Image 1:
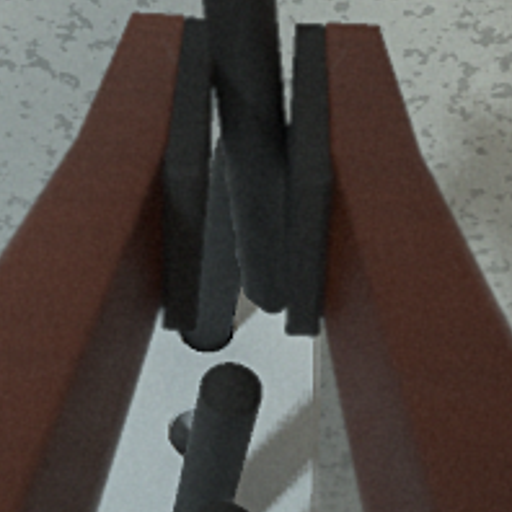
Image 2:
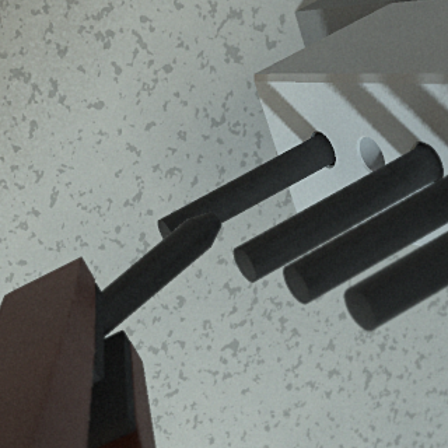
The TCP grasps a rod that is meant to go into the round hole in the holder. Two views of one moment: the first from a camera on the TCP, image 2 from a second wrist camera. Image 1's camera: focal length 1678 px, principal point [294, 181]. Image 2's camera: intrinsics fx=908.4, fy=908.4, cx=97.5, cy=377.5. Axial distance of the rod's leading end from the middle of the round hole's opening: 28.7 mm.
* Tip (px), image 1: [273, 302]
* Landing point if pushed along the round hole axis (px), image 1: [234, 451]
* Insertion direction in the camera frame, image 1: [-0.15, 0.61, 0.78]
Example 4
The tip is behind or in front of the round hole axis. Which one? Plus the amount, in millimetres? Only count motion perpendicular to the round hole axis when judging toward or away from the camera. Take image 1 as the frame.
1 mm in front
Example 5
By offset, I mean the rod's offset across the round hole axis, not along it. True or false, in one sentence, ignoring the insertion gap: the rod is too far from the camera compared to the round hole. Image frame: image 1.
False, it is not too far from the camera.
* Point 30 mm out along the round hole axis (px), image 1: [235, 272]
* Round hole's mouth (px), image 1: [199, 432]
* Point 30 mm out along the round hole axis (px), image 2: [211, 243]
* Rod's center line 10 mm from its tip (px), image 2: [165, 262]
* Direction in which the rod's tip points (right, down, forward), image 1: [0.05, 0.62, 0.78]
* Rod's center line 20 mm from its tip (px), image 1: [258, 166]
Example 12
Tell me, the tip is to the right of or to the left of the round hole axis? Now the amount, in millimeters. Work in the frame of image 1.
4 mm right
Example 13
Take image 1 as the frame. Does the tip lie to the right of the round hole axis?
Yes
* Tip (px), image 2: [215, 219]
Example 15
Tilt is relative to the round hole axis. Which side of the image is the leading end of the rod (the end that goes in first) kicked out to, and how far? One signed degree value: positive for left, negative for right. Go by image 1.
-12°
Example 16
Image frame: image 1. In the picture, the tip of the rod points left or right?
right
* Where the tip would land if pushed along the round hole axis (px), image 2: [371, 134]
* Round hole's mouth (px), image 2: [370, 156]
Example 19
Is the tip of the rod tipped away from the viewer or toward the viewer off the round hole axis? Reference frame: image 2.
Toward
